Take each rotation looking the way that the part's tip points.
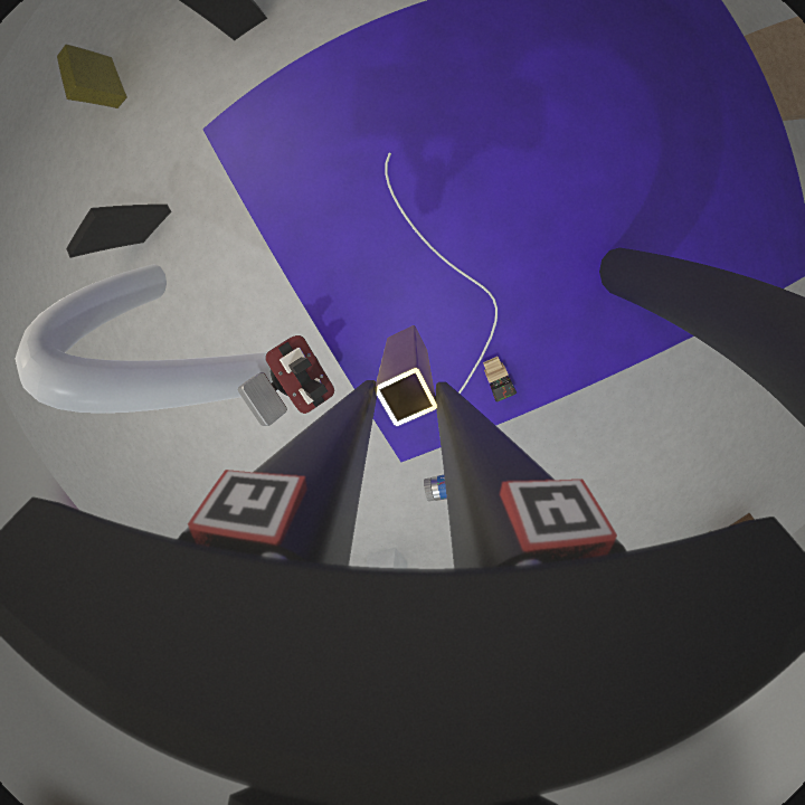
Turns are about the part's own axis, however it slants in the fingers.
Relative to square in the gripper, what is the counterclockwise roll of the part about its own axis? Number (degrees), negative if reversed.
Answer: 28
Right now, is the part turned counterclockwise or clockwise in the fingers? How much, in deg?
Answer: Counterclockwise, 28°
